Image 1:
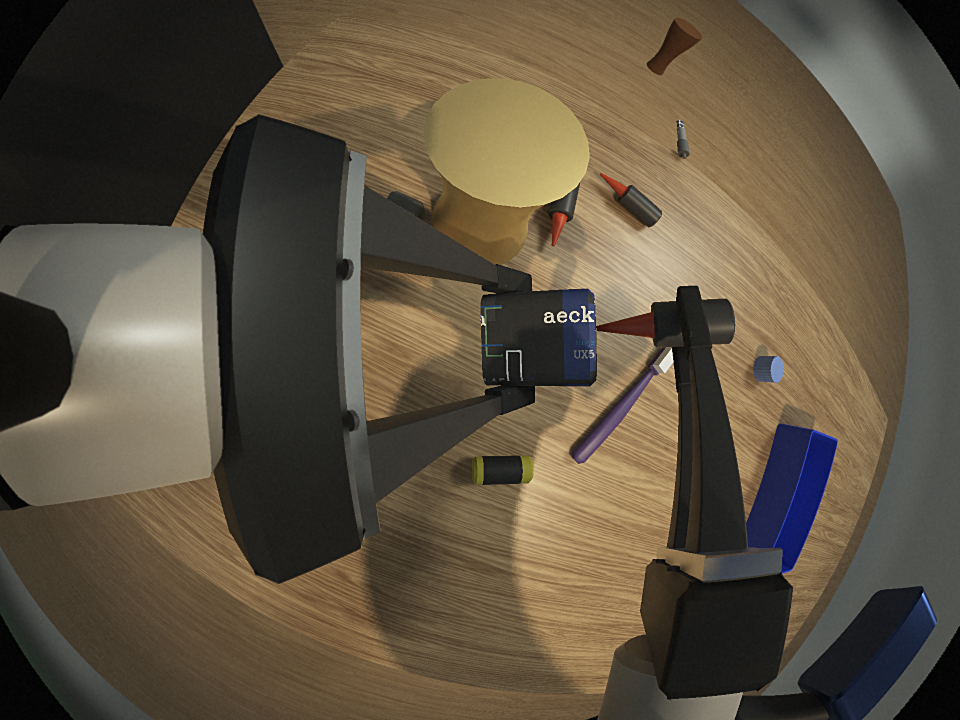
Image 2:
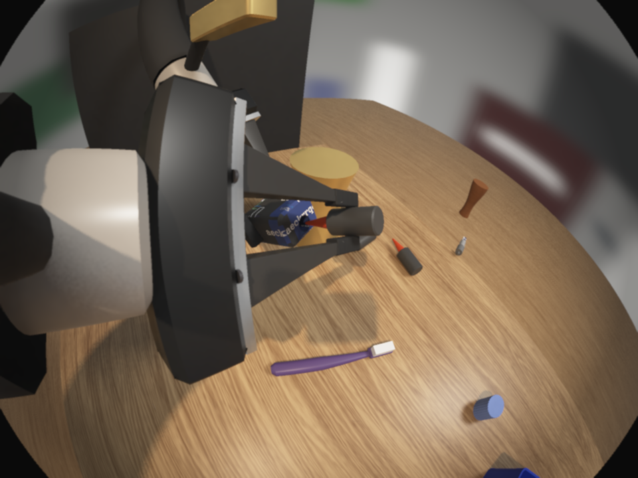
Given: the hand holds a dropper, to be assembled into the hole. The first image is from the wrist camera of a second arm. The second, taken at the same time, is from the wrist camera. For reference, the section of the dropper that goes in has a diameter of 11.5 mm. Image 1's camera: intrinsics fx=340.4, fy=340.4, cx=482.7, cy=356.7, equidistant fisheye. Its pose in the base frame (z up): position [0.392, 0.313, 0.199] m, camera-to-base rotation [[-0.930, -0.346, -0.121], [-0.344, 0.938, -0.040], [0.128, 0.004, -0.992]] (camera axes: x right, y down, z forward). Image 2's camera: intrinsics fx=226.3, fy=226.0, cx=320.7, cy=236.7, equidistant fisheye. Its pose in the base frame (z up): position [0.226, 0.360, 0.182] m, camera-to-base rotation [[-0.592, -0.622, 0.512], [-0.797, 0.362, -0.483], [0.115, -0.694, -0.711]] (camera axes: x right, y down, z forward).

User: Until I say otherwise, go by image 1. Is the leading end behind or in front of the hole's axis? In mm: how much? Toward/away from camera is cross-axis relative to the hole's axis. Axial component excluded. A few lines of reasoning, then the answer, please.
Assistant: Image 1: leading end at (596, 328), hole at (596, 331)
Image 2: leading end at (306, 223), hole at (304, 223)
Let g be the gap along the axis, d the offset away from image 1's camera, and s the offset downward in image 1
s ≈ -1.4 mm
In image 1 it looks 0.2 mm out along the axis: 1.0 g + 0.01 d = 0.2
In image 2 it looks -0.2 mm across the axis (down is positive): 0.79 d + 0.61 s = -0.2
Solving: g = 0.2 mm, d = 0.8 mm
So: behind, 0.8 mm
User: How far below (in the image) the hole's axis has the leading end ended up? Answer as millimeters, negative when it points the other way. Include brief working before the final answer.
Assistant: Leading end at (596, 328), hole at (596, 331)
Gap along the axis ≈ 0.2 mm
Pushed straight in, it lands at (595, 328)
Its miss has a component of 3.1 px toward the top of the picture
Scale that way ≈ 2.25 px/mm
Offset = 3.1 / 2.25 = 1.4 mm
So: -1.4
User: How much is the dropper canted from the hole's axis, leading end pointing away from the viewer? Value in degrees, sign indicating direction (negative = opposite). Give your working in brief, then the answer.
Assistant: If it were straight, the dropper would be seen about 89° from end-on
It's seen about 86° from end-on
Its tail end leans 89 - 86 = 3° toward the viewer, so its leading end points away from the viewer
So: 3
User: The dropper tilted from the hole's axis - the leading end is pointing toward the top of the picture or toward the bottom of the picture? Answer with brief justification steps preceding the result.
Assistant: Leading end at (596, 328)
50 mm back along its center line: (705, 322)
If it were straight, that would be at (703, 326)
The difference has a component of 4.7 px toward the top of the picture
At about 2.28 px/mm, that's 4.7 / 2.28 = 2.1 mm
Its tail end leans asin(2.1 / 50) = 2° that way, so its leading end points toward the bottom of the picture
So: down
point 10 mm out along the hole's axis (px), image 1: (618, 331)
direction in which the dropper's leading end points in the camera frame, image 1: [-0.92, 0.05, 0.40]
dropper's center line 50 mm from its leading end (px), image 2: (363, 221)
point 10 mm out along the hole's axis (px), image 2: (314, 223)
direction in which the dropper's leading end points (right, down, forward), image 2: [-0.80, -0.01, 0.60]
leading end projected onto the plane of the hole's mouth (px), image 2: (306, 223)
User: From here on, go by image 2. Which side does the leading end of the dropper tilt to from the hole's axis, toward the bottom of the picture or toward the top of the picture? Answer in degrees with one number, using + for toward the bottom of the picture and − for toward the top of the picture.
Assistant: 4
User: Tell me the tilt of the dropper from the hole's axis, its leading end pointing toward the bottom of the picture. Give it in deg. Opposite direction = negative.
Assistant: 4
